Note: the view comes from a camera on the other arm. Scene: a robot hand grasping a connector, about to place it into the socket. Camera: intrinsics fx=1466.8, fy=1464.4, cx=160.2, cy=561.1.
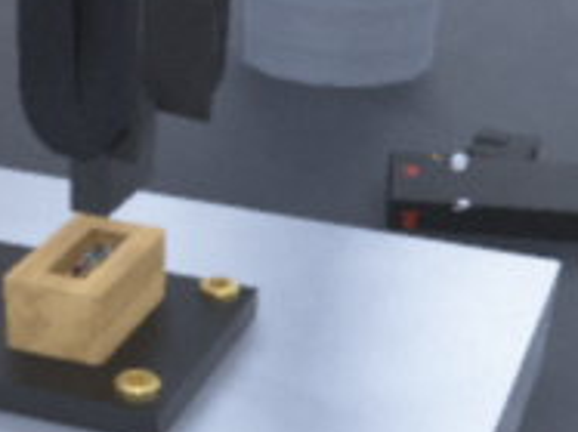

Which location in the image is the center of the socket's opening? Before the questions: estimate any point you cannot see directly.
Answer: (88, 252)
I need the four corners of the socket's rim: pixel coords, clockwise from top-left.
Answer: (42, 272), (91, 227), (131, 234), (84, 279)
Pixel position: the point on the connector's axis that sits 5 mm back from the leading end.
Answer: (113, 163)
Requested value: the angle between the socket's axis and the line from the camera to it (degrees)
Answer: 66.6
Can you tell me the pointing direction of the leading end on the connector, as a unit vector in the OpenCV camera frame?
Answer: [-0.02, 0.81, 0.58]
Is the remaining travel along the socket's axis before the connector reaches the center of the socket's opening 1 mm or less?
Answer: No
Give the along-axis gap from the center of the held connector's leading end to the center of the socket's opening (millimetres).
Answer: 11.1
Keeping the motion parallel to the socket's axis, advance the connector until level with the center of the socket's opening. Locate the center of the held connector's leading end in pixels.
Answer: (113, 261)
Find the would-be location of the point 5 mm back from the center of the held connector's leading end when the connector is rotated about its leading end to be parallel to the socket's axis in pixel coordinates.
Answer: (113, 163)
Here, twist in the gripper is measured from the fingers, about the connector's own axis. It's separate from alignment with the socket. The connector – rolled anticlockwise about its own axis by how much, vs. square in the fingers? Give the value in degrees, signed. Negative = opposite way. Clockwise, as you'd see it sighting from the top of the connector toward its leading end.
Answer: 9.3
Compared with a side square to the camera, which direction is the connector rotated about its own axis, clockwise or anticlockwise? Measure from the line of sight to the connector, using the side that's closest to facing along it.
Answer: Clockwise
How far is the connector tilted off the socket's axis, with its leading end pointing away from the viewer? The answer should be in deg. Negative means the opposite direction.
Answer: 0.2
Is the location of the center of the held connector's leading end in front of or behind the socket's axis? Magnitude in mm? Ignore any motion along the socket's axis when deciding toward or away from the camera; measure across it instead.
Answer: 3.3 mm in front
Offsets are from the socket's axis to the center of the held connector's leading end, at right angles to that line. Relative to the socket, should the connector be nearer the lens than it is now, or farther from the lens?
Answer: Farther
